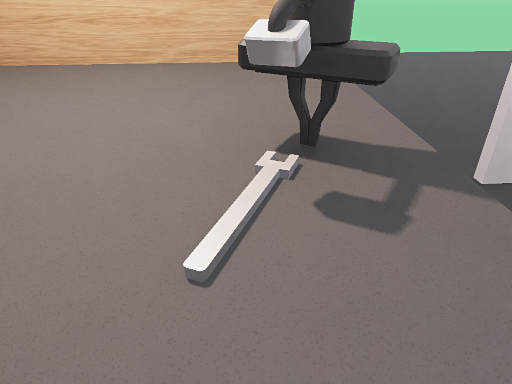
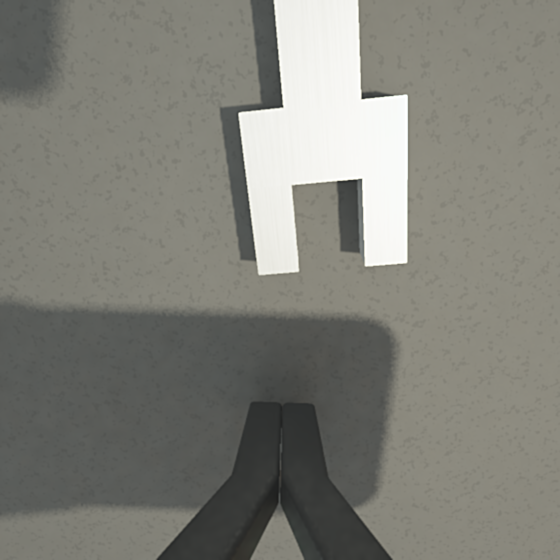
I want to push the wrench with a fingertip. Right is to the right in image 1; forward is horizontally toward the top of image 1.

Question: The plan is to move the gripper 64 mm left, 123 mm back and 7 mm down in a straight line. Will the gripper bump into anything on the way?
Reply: Yes.
